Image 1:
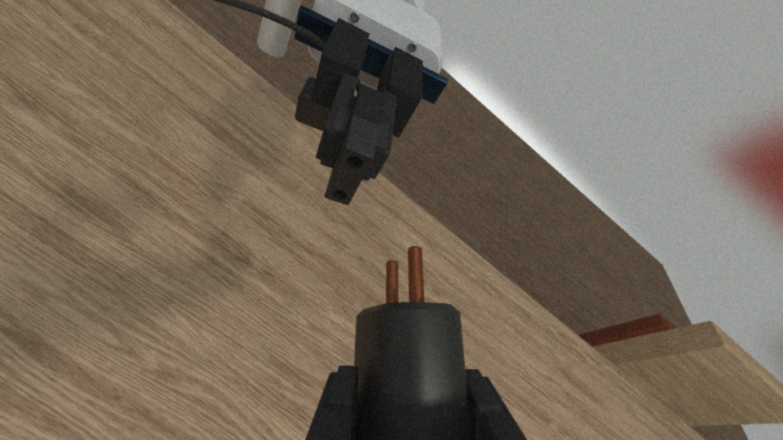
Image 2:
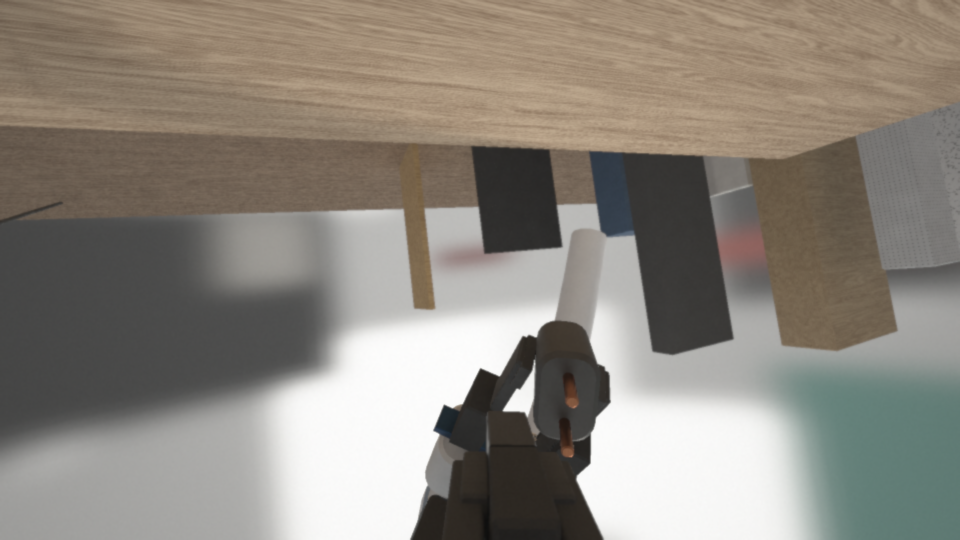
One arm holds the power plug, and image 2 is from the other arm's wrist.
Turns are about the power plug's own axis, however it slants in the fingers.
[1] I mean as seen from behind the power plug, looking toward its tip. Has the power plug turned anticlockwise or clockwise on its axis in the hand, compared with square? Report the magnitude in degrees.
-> 20 deg clockwise
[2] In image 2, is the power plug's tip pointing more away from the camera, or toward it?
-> toward
